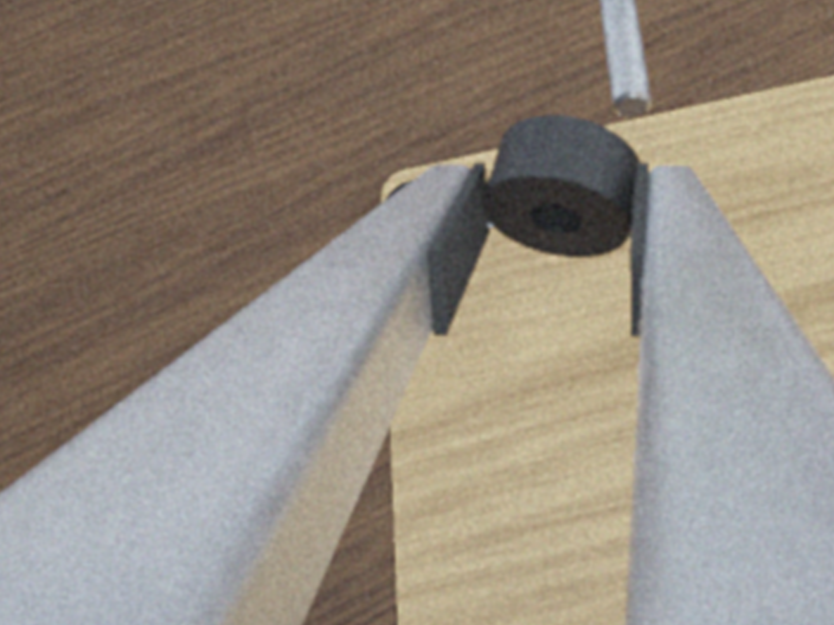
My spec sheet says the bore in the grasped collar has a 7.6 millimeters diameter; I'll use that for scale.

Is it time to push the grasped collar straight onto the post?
No. Tilt the grasped collar's rear end 15 degrees to the right, pivoting on its leading end. Move the grasped collar 10.1 mm to the right. Then guide it straight on.
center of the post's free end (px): [632, 107]
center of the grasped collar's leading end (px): [571, 158]
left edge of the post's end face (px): [617, 108]
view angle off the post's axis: 52 degrees
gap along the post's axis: 8.0 mm
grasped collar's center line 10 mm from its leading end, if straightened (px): [575, 216]
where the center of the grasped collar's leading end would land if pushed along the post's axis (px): [567, 115]
